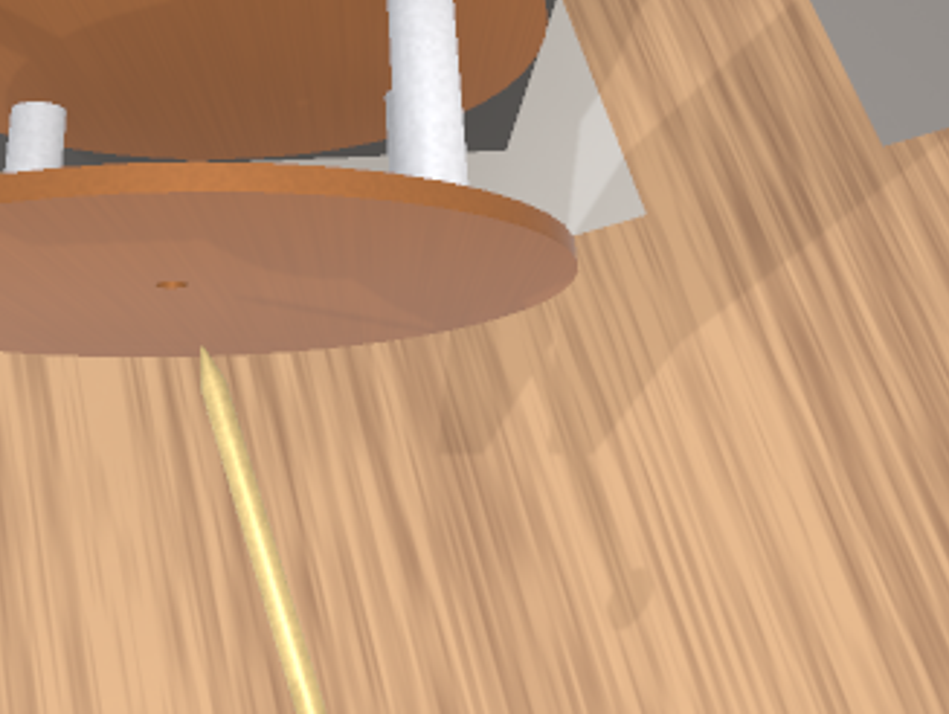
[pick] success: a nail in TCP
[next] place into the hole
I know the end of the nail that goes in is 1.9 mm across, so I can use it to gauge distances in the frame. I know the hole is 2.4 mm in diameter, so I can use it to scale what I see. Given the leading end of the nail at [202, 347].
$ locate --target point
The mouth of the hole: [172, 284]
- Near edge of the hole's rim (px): [171, 281]
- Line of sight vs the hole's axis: 78°
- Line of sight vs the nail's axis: 82°
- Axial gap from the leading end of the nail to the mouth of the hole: 4 mm
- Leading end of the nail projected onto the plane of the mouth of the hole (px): [203, 286]
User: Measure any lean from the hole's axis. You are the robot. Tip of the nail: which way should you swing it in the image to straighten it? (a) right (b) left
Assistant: a
